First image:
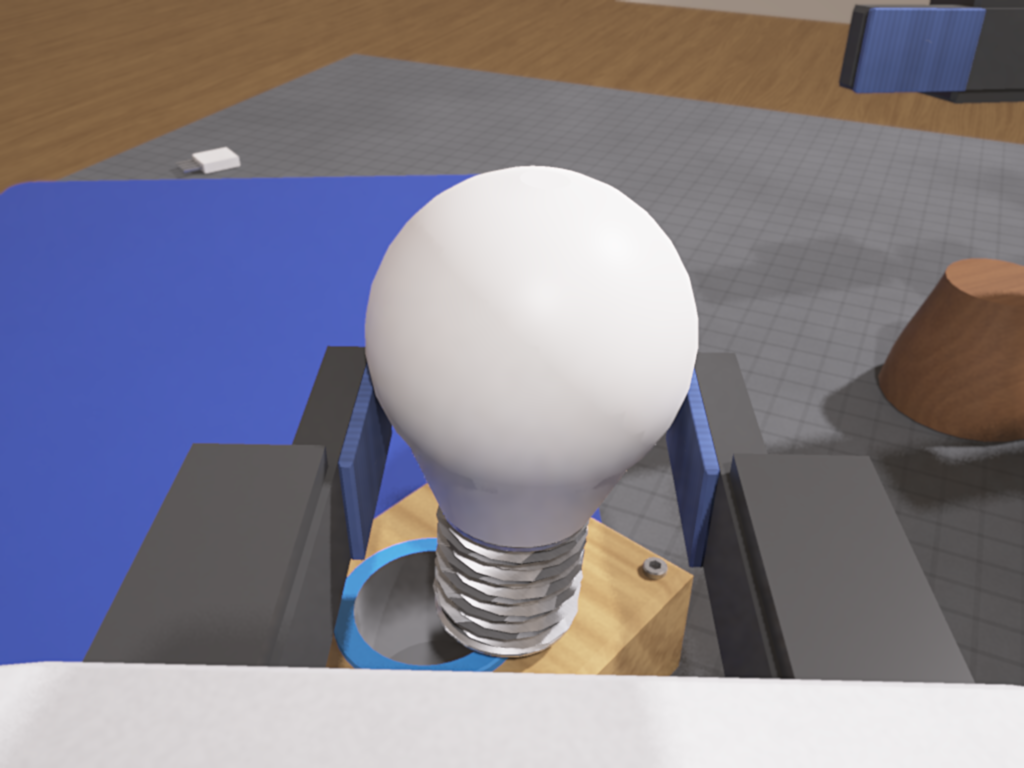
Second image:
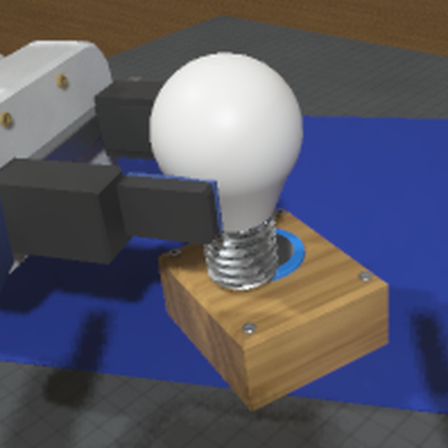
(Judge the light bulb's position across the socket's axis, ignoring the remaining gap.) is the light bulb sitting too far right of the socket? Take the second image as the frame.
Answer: no
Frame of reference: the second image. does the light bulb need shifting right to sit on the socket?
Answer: yes
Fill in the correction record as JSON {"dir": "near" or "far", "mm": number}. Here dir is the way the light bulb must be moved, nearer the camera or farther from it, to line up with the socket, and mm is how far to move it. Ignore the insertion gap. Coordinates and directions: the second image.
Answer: {"dir": "far", "mm": 12}
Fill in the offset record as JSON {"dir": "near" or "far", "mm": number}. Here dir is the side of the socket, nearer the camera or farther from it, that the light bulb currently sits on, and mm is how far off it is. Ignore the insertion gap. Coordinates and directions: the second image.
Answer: {"dir": "near", "mm": 12}
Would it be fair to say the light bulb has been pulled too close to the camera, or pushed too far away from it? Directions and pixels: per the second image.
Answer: pulled
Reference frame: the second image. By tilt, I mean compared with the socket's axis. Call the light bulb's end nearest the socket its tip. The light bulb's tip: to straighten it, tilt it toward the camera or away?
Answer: Toward, by 4°.
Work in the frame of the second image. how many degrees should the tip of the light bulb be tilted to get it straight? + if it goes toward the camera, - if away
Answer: +4°
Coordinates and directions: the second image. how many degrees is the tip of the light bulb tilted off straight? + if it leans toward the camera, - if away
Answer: -4°
